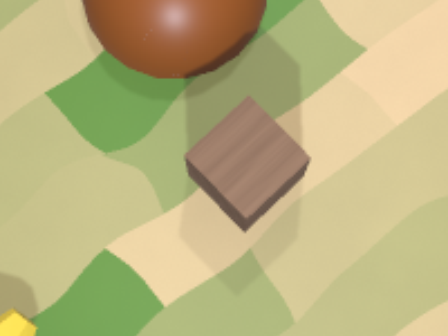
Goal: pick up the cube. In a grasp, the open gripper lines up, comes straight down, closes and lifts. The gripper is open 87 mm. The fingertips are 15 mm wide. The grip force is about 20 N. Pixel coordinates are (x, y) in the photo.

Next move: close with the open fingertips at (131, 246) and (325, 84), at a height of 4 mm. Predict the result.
It's held firmly, and lifts cleanly.
